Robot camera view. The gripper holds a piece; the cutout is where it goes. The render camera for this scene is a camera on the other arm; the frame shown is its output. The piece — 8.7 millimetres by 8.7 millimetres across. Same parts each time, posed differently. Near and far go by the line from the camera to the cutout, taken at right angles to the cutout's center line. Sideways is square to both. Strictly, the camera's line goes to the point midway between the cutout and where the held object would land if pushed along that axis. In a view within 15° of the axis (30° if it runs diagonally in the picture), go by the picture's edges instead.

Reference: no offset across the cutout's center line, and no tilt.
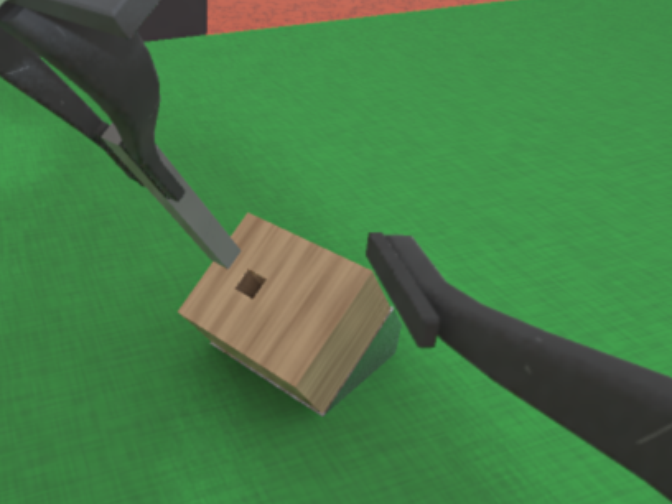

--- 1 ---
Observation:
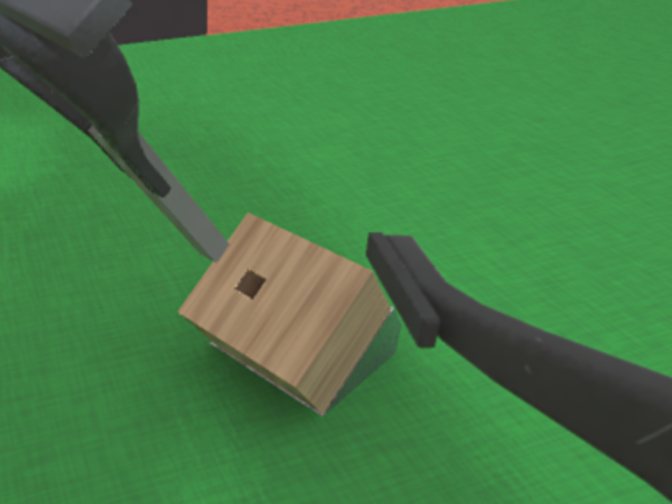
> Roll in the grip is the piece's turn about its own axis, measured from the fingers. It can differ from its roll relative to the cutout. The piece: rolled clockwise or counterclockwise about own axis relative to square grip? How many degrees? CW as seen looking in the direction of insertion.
Counterclockwise, 6.4 degrees
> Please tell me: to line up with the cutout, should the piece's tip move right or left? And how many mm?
Right, 2 mm
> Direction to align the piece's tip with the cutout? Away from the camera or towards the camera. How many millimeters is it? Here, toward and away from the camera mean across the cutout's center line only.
Towards, 5 mm
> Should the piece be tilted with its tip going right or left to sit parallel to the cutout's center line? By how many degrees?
Right, 0.2 degrees
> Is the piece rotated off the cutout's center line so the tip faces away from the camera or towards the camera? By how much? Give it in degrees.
Away, 0.5 degrees
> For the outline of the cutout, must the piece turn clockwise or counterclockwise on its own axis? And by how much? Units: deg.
Clockwise, 0.7 degrees
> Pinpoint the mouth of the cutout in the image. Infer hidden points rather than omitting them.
[250, 284]
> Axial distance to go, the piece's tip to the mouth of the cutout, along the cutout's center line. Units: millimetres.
27 mm

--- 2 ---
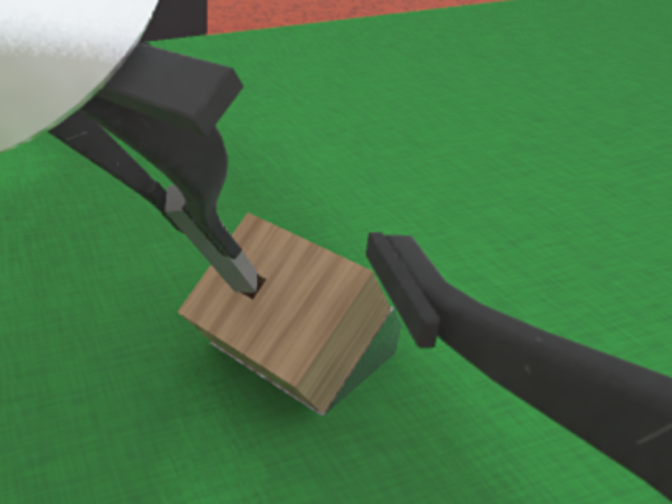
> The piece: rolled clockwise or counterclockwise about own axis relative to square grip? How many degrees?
Counterclockwise, 31.4 degrees
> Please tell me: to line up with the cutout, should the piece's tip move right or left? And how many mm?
Right, 1 mm
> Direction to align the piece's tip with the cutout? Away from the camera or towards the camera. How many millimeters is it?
Towards, 1 mm
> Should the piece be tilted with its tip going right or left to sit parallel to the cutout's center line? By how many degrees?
Right, 1.0 degrees
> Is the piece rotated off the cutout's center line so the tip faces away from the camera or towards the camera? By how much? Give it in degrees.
Away, 9.3 degrees
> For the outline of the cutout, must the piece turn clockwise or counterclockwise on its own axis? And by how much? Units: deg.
Clockwise, 31.6 degrees
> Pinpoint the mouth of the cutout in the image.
[250, 284]
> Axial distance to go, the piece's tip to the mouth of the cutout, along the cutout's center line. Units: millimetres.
1 mm

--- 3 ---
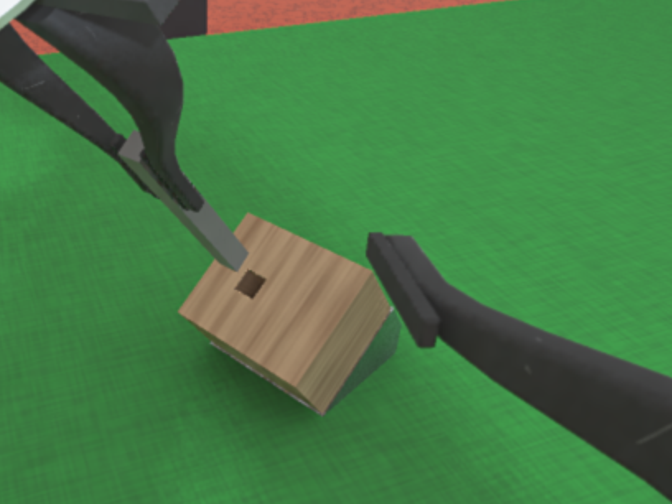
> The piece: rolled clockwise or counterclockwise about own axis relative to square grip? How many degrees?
Clockwise, 0.1 degrees
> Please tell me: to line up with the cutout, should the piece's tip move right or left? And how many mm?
Left, 2 mm
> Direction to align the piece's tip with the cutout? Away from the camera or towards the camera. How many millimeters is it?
Towards, 1 mm
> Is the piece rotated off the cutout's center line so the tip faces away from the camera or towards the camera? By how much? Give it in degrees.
Away, 2.8 degrees
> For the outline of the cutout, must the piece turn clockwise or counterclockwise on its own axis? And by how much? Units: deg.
Clockwise, 3.3 degrees
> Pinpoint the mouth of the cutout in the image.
[250, 284]
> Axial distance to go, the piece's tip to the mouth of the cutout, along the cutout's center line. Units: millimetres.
20 mm

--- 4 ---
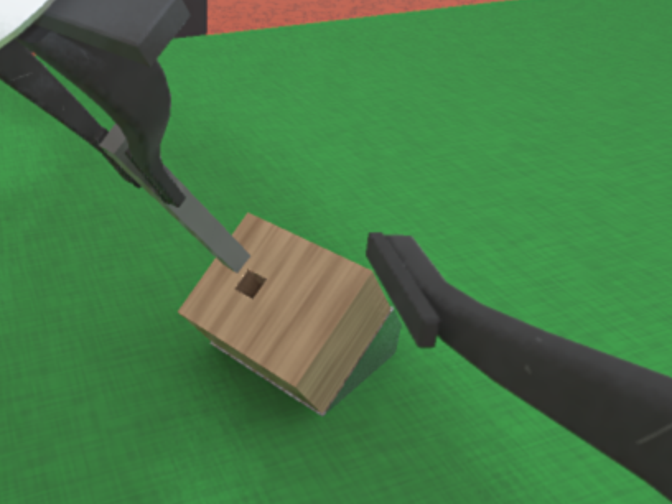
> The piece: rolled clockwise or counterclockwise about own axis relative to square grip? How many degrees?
Clockwise, 4.4 degrees
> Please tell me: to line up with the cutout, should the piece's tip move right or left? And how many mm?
Left, 2 mm
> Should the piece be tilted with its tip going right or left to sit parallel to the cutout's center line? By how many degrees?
Left, 3.3 degrees
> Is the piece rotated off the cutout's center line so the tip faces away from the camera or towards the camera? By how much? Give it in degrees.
Towards, 4.7 degrees
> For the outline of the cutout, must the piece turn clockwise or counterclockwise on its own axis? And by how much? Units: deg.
Counterclockwise, 4.6 degrees
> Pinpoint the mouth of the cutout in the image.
[250, 284]
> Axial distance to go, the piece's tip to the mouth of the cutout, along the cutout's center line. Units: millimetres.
19 mm

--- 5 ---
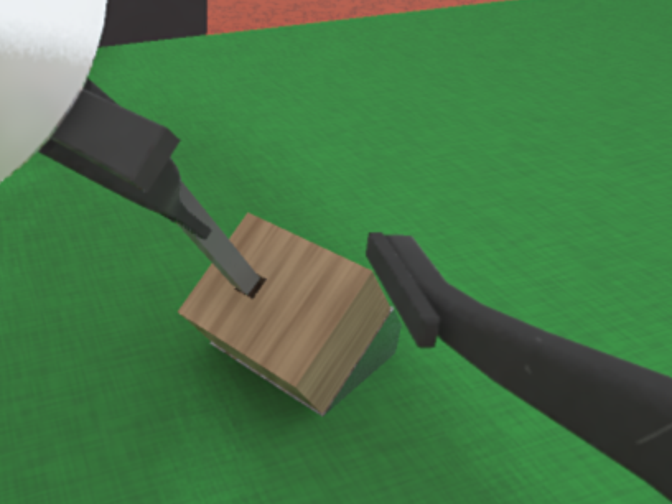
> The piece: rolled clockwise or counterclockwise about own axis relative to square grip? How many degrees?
Clockwise, 1.5 degrees
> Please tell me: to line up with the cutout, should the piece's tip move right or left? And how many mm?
Right, 1 mm
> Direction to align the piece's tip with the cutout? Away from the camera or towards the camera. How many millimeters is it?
Towards, 2 mm
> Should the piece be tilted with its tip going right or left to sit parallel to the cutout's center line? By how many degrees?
0.0 degrees
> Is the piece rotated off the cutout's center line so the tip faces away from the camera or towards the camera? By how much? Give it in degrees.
Away, 0.1 degrees
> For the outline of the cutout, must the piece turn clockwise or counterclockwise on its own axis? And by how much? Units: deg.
Counterclockwise, 3.3 degrees
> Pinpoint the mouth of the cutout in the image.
[250, 284]
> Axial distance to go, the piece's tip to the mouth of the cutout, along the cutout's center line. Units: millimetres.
0 mm

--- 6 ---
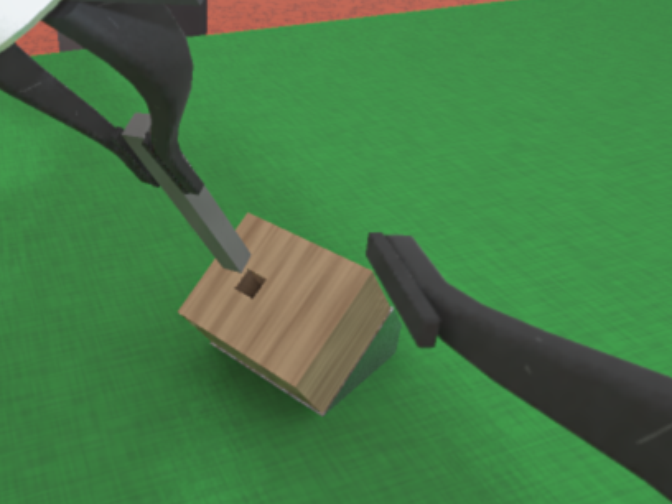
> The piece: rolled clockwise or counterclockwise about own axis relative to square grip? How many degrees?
Clockwise, 0.1 degrees
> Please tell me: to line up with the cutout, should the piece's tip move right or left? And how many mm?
Left, 2 mm
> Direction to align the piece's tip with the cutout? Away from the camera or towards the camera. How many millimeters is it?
0 mm
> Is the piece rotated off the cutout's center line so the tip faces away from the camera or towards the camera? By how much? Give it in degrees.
Towards, 3.8 degrees
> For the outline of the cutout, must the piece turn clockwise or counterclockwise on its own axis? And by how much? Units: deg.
Clockwise, 11.1 degrees
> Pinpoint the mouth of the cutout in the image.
[250, 284]
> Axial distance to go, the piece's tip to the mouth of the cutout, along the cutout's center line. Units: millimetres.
17 mm

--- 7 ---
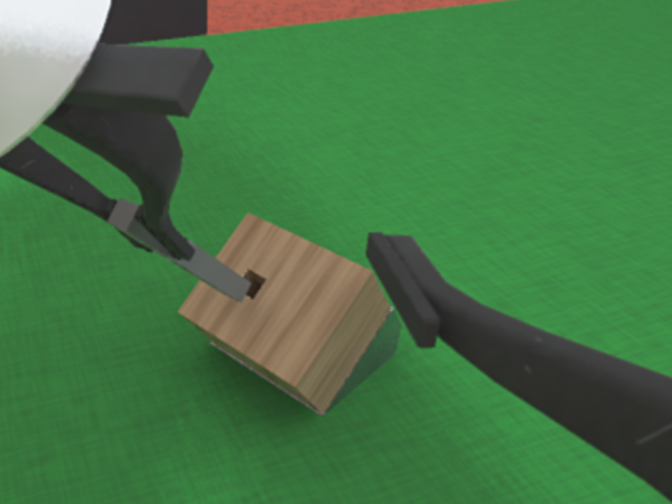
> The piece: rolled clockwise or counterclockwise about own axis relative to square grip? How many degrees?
Clockwise, 7.8 degrees
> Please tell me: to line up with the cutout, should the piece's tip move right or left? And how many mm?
Right, 5 mm
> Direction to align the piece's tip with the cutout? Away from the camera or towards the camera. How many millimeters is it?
Away, 1 mm
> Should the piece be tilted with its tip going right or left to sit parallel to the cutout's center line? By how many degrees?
Left, 7.7 degrees
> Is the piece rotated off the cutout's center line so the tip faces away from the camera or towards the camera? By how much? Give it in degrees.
Away, 2.8 degrees
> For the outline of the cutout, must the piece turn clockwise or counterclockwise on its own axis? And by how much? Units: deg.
Clockwise, 5.0 degrees
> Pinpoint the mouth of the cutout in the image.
[250, 284]
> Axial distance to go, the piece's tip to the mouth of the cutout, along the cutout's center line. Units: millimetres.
5 mm
